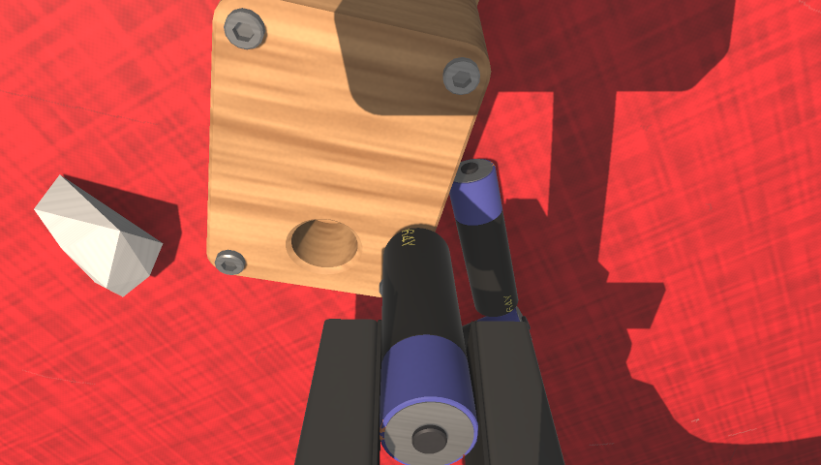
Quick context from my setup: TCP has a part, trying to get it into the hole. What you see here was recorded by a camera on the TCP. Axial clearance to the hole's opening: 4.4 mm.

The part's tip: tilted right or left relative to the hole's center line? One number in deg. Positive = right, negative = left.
0

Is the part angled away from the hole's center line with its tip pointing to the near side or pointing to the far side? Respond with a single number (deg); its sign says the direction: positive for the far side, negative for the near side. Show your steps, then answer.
If it were straight, the part would be seen about 44° from end-on
It's seen about 31° from end-on
Its rear end leans 44 - 31 = 13° to the near side, so its tip points to the far side
So: 13

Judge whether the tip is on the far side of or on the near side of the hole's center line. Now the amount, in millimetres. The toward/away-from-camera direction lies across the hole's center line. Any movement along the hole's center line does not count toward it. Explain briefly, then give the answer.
Tip at [416, 256], hole at [324, 247]
Gap along the axis ≈ 4.4 mm
Pushed straight in, it lands at [416, 242]
Its miss has a component of 10.5 px to the near side
Scale that way ≈ 3.3 px/mm
Offset = 10.5 / 3.3 = 3.2 mm
So: Near side, 3.2 mm
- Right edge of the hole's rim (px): [357, 249]
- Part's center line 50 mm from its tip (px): [429, 436]
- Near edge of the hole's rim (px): [323, 222]
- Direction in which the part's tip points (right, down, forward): [-0.03, -0.48, 0.88]
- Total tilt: 13°
